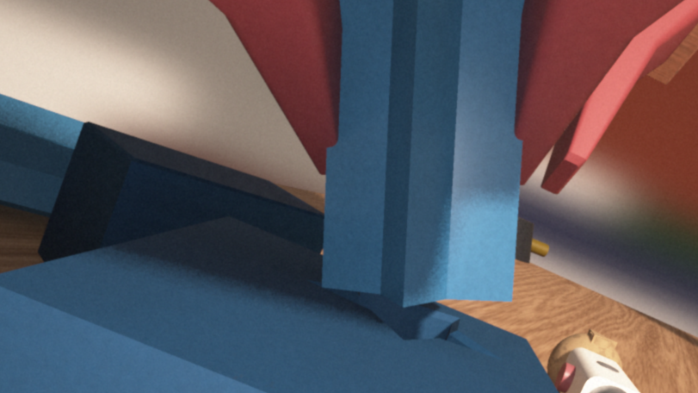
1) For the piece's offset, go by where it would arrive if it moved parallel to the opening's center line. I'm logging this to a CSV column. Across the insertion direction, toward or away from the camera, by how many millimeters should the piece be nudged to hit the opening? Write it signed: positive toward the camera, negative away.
-3.9
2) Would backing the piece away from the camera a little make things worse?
No
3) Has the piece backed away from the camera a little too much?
No
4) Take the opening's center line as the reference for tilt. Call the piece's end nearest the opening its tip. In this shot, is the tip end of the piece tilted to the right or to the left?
It's tilted to the right.
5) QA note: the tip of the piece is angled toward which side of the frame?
Right
